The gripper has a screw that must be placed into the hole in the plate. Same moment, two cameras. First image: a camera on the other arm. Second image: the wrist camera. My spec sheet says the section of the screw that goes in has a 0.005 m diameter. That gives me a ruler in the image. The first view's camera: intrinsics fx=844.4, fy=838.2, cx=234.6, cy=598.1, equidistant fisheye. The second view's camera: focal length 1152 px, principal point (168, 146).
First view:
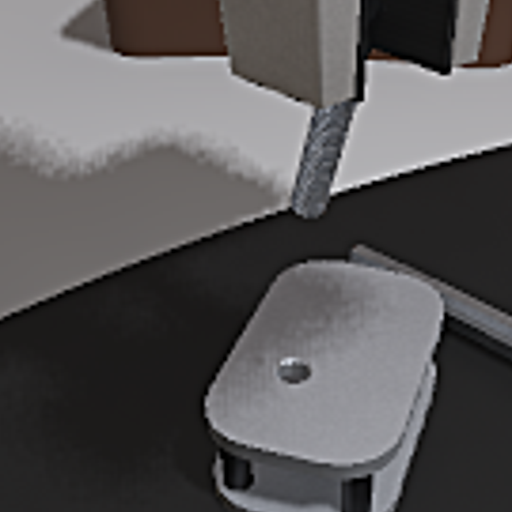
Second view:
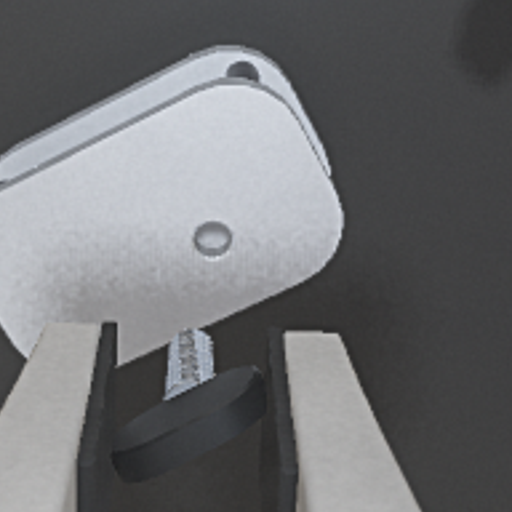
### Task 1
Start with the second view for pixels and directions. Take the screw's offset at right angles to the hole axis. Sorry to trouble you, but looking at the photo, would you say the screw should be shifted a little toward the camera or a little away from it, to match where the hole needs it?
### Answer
away

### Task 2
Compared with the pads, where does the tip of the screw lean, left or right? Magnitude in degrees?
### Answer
0.0 degrees

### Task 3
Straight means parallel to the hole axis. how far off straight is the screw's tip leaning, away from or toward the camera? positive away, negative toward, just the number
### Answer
+17.3°
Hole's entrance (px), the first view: (293, 370)
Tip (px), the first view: (307, 206)
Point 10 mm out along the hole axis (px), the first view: (292, 322)
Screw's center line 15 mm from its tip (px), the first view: (329, 124)
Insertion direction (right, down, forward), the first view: [0.07, 0.54, 0.84]
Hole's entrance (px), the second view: (212, 241)
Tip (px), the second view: (191, 349)
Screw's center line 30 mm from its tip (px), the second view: (188, 430)
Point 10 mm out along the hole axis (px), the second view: (213, 274)
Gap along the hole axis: 30.3 mm
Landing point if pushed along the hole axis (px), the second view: (192, 235)
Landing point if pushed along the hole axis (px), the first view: (309, 365)

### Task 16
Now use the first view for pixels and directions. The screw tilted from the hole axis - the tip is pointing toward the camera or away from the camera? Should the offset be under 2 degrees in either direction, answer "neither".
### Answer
Away

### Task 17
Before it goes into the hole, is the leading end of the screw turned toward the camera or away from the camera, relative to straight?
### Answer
away

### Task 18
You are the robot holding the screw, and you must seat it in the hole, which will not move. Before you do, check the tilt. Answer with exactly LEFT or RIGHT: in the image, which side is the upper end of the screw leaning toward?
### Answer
RIGHT

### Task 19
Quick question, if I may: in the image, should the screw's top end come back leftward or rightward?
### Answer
It should come back 11.9° leftward.

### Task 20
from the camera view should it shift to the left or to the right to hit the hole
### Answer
to the left

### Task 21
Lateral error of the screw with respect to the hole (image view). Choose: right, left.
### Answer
Right
